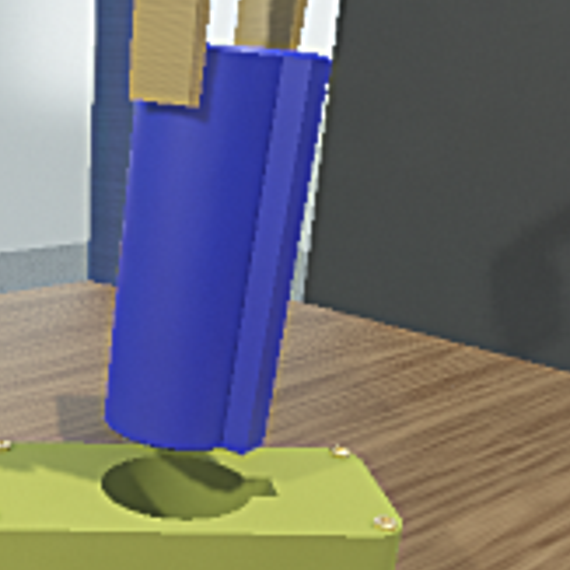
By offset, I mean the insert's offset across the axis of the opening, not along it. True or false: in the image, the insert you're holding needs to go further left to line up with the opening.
False
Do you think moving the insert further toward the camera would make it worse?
No
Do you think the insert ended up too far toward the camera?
No
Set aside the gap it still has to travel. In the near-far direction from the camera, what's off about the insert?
It's too far from the camera.
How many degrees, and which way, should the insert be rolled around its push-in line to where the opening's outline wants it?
38° counterclockwise.
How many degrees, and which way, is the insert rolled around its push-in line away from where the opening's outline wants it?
38° clockwise.
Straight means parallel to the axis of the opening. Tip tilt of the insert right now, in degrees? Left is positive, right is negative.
+4°
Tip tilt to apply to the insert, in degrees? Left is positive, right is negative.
-4°
